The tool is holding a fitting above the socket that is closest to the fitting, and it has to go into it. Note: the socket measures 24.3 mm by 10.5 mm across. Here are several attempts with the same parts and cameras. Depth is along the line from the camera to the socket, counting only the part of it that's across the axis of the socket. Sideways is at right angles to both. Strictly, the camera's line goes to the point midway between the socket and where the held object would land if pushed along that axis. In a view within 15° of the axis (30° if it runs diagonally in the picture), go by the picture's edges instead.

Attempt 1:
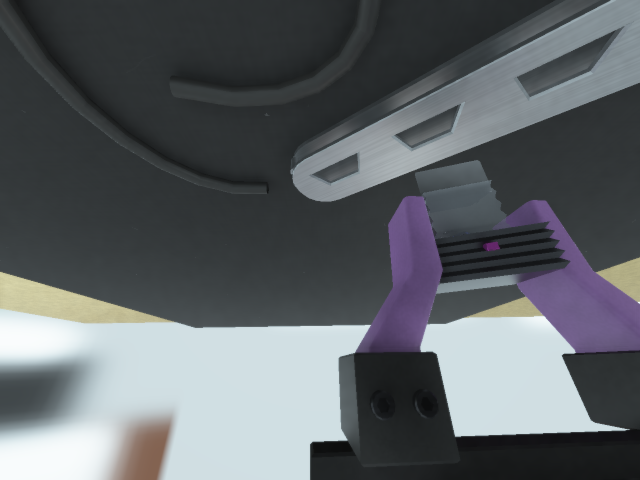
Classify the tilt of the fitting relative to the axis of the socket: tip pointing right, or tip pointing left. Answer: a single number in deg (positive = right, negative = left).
0

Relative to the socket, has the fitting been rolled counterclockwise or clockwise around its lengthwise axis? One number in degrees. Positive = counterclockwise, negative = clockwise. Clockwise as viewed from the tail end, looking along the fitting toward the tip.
-19

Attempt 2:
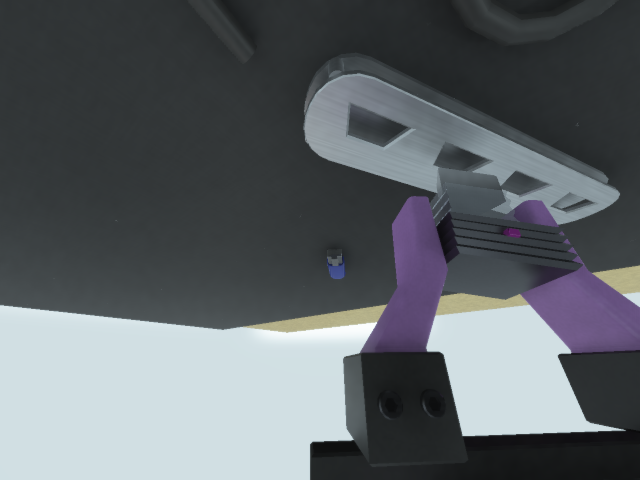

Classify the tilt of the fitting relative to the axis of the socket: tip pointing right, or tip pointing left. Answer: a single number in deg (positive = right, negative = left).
4

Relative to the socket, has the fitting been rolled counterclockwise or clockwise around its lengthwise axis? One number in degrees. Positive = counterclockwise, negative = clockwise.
18

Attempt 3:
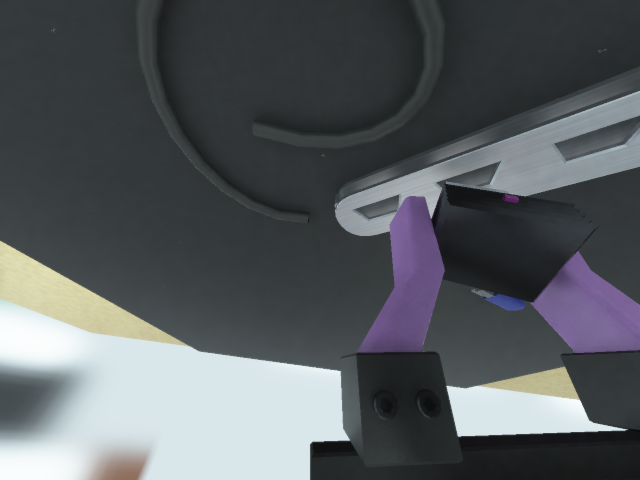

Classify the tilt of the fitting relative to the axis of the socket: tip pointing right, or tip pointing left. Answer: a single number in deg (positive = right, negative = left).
0

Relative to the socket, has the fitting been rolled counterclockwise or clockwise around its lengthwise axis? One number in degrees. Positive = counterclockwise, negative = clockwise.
-30

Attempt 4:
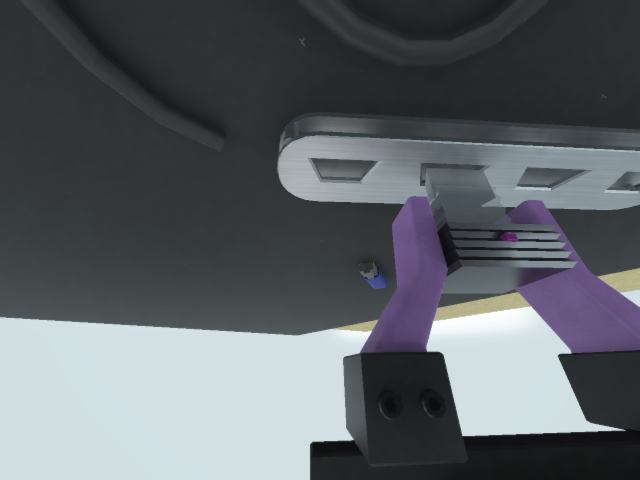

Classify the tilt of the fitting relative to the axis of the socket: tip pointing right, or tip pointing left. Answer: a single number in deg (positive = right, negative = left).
0

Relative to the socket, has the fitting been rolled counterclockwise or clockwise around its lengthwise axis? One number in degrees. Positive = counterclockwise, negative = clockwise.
0
